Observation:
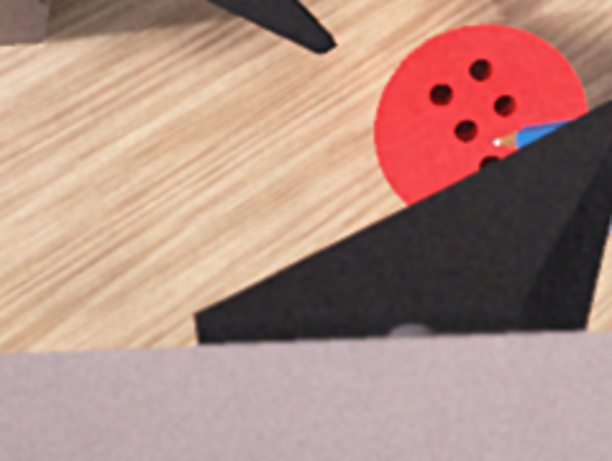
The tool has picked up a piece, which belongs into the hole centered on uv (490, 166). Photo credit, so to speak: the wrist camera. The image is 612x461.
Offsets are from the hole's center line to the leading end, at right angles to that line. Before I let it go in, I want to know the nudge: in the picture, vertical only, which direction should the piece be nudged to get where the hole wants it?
Down

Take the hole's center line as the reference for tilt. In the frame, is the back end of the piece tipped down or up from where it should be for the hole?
up

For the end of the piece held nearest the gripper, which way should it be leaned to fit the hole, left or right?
left

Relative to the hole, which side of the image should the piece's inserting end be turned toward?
Right
